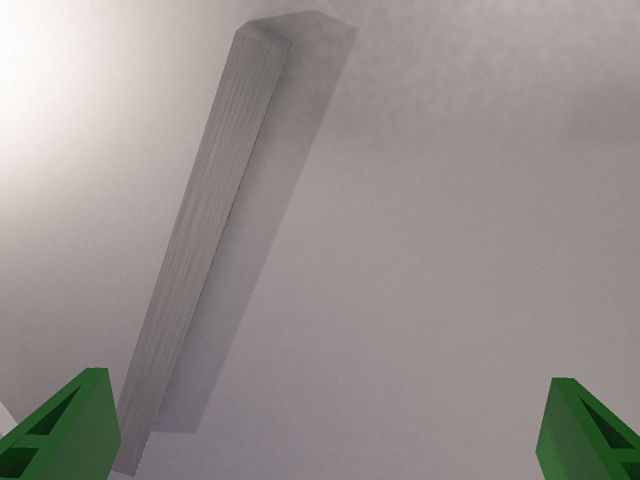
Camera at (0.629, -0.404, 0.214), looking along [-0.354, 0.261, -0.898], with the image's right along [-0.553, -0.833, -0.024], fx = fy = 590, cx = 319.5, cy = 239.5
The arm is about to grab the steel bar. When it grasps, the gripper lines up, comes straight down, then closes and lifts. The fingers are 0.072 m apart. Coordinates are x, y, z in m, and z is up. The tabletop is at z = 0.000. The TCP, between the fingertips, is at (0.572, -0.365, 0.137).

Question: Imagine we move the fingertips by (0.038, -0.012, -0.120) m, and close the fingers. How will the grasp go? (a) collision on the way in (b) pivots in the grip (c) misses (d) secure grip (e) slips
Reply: b
